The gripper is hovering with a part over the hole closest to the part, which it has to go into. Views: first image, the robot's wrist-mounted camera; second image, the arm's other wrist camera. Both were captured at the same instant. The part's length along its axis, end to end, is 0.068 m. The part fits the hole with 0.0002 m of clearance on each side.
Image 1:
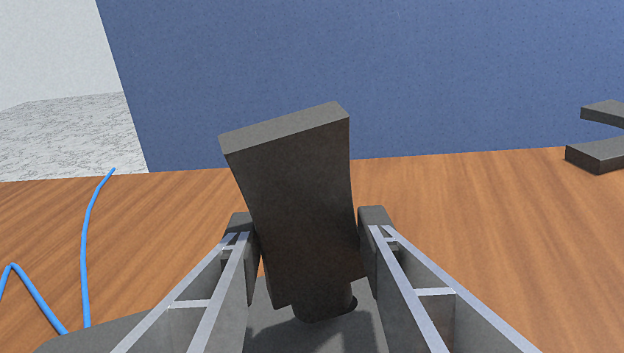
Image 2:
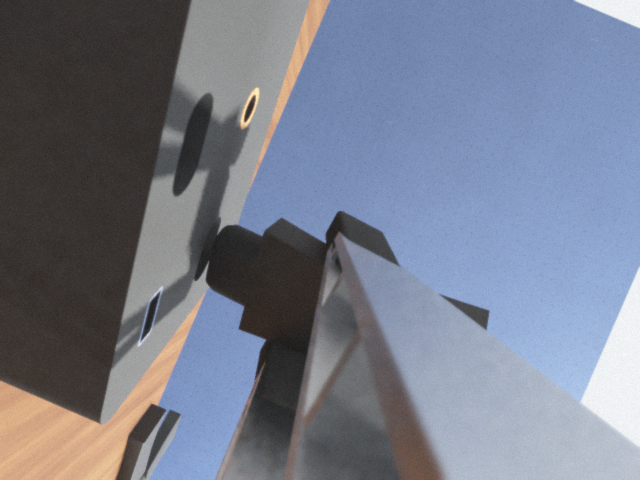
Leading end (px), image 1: (323, 306)
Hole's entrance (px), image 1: (328, 307)
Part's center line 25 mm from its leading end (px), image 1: (311, 252)
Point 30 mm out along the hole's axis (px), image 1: (316, 231)
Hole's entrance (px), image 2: (207, 249)
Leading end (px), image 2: (218, 255)
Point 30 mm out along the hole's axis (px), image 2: (308, 292)
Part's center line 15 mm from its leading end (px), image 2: (267, 278)
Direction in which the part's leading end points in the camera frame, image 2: [-0.89, -0.40, 0.20]
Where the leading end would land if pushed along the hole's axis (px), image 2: (204, 248)
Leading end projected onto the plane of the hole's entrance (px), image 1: (325, 316)
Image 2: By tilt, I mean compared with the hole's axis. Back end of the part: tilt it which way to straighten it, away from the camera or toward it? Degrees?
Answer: Away from the camera, 11.1°
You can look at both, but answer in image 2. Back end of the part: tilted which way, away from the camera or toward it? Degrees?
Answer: Toward the camera, 11.1°
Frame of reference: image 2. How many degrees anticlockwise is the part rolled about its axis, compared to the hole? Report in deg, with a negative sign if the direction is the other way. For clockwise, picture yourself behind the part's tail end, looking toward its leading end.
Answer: -0.2
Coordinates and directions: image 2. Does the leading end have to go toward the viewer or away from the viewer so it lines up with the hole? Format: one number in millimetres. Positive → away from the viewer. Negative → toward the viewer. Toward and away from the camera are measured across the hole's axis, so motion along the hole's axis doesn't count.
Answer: 5
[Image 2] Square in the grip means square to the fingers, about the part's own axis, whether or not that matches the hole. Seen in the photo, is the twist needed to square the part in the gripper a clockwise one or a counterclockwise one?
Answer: It's a clockwise twist.
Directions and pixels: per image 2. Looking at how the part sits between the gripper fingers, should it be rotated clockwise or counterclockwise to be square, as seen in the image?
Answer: Clockwise
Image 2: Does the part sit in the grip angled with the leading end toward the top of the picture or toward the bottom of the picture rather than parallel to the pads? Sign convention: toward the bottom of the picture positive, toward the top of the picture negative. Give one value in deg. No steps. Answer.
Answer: 7.4
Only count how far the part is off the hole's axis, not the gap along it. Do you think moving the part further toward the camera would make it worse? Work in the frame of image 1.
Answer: Yes
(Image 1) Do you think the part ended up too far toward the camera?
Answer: Yes
